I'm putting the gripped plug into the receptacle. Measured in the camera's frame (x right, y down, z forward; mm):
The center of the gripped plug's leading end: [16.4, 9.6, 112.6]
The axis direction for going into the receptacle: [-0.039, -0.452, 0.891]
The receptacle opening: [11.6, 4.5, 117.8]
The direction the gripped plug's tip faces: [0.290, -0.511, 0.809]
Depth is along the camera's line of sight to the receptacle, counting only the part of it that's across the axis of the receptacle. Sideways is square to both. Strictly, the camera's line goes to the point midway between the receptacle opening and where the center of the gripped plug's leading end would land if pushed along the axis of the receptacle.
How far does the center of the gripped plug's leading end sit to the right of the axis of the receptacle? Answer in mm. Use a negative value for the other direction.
4
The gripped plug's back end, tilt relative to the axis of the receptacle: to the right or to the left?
Left
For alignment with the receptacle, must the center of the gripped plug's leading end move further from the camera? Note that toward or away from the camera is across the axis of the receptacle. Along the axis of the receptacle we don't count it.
No
